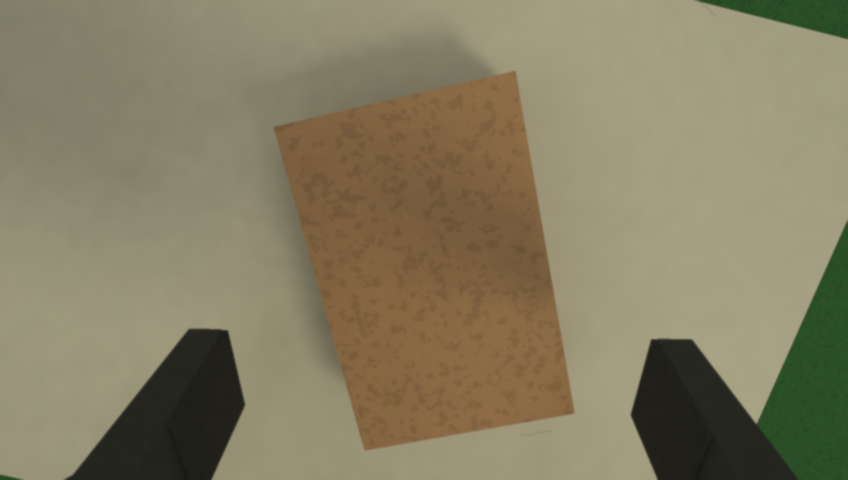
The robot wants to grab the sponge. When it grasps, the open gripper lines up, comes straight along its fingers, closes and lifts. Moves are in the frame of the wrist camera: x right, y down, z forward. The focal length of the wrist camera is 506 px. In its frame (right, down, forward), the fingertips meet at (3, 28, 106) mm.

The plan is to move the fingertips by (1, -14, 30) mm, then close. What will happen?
It slips out of the fingers as they lift.

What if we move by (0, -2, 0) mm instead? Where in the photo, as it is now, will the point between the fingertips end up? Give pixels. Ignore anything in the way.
(436, 365)

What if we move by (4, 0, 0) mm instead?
(455, 373)

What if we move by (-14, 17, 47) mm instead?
(384, 388)
